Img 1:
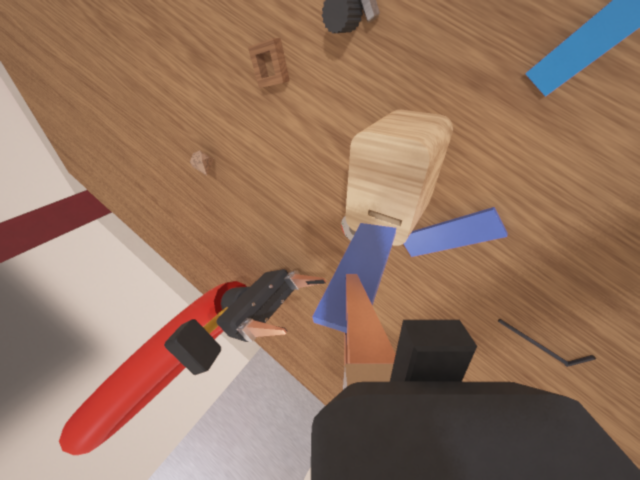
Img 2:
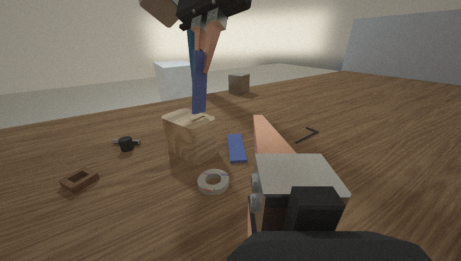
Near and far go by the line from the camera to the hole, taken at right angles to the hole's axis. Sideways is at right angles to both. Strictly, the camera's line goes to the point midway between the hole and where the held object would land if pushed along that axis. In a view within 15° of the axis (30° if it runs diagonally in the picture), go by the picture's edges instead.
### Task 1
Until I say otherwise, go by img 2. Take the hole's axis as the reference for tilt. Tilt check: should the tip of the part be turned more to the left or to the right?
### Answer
right
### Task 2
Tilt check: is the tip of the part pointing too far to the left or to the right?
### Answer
left
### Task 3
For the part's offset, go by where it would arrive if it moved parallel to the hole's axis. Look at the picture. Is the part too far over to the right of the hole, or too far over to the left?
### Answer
right
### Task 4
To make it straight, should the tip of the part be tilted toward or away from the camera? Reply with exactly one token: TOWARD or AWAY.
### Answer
AWAY
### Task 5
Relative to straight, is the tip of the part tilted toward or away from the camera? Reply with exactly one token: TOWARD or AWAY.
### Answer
TOWARD
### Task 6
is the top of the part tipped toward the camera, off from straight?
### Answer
no
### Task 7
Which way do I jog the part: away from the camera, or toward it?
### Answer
away
